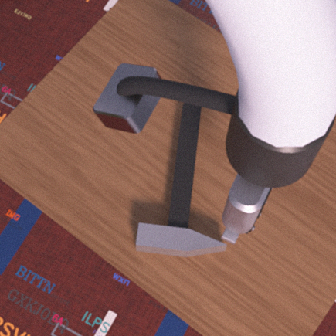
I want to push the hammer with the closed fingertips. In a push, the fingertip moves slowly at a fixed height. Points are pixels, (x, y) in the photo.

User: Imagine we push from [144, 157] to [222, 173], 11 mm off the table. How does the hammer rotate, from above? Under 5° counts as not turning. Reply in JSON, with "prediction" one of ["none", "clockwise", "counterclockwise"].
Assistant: {"prediction": "clockwise"}

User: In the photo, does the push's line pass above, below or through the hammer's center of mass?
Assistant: Above it

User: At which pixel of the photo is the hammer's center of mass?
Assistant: [174, 233]

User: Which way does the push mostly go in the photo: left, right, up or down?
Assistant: right
